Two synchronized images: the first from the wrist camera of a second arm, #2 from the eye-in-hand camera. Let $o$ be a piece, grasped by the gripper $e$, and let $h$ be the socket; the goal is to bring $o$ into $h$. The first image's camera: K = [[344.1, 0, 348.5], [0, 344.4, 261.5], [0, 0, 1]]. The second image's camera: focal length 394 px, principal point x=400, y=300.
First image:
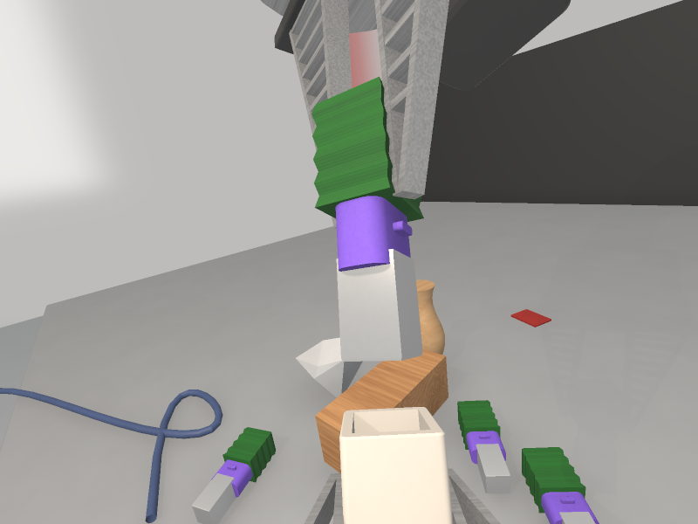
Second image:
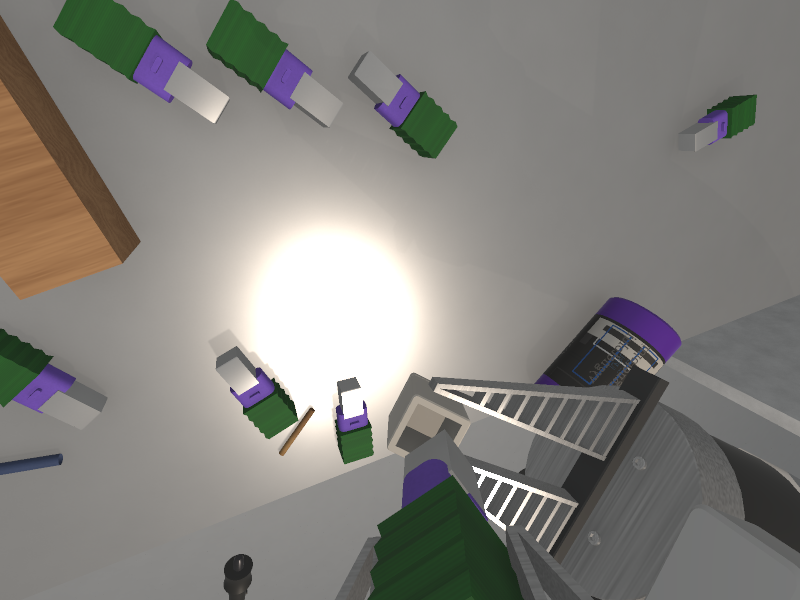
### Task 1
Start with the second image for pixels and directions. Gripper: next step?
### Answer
Tilt the piece's tail end 2° right, pivoting on its tip. Turn it 27° counterclockwise, as seen from its tail end. Shift the piece 1.6 mm left and 1.4 mm toward the camera. Then slide it straight in.

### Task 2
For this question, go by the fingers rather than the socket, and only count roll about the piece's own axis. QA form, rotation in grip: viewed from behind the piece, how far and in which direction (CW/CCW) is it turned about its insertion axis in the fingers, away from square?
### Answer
31° CCW

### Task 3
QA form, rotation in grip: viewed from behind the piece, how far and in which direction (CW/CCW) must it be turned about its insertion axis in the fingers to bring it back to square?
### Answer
31° CW
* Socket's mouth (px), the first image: x=388, y=420
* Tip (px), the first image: x=383, y=358
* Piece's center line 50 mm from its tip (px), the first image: x=368, y=148
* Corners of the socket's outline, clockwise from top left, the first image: x=353, y=412, x=417, y=409, x=430, y=429, x=351, y=433
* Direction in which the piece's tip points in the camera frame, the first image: [0.05, 0.98, -0.21]
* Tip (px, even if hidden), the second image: x=438, y=460
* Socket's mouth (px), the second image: x=428, y=435
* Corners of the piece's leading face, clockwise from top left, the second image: x=406, y=455, x=444, y=429, x=471, y=466, x=433, y=491
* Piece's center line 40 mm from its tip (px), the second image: x=452, y=574
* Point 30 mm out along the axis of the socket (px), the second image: x=438, y=493
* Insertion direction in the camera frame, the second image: [0.00, -0.11, 0.99]
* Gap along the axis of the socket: 13.1 mm
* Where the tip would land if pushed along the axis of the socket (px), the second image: x=434, y=438
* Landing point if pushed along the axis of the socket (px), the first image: x=388, y=423

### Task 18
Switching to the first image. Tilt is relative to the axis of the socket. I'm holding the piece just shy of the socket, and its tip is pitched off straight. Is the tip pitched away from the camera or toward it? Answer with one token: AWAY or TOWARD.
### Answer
TOWARD

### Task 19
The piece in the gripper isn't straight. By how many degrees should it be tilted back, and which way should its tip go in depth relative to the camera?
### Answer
3°, tip away from the camera
